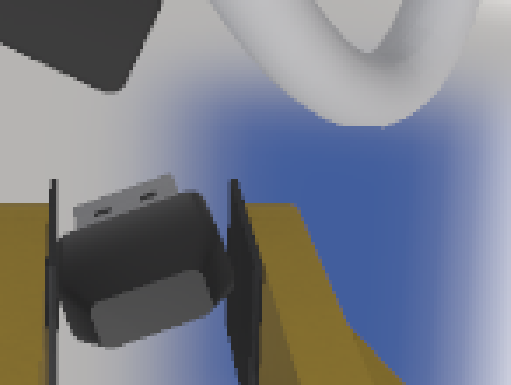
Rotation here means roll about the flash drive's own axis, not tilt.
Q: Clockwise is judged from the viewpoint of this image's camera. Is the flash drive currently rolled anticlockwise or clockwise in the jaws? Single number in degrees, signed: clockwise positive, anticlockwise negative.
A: -20
